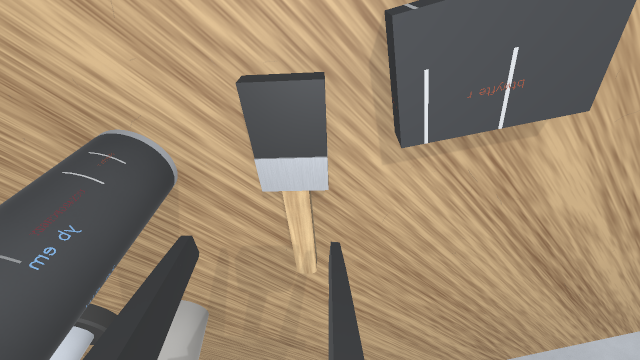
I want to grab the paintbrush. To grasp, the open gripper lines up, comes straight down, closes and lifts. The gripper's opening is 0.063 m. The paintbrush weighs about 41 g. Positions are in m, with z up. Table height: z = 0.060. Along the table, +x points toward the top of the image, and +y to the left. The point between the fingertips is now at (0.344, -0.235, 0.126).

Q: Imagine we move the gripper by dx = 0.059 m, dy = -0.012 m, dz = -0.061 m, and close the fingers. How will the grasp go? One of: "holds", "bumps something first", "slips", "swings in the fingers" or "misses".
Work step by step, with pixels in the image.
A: Open fingertips: (232, 74) and (355, 80)
Their height above the table: 0.005 m
Way in: clear.
The fingers overlap it by 0.007 m from their tips.
Width at the pads: 0.043 m
Once gripped, the pads press on it head-on.
Weight: about 41 g
Center of mass: (296, 183), 0.068 m horizontally from the middle of where it's gripped
The pads can hold that.
Answer: holds

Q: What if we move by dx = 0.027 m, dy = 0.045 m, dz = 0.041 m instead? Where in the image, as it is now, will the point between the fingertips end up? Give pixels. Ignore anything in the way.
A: (63, 307)

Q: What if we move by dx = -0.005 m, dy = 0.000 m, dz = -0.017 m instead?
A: (270, 225)

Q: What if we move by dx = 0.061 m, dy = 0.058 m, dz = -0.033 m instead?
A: (120, 91)

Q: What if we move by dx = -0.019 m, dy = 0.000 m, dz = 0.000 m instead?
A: (268, 269)
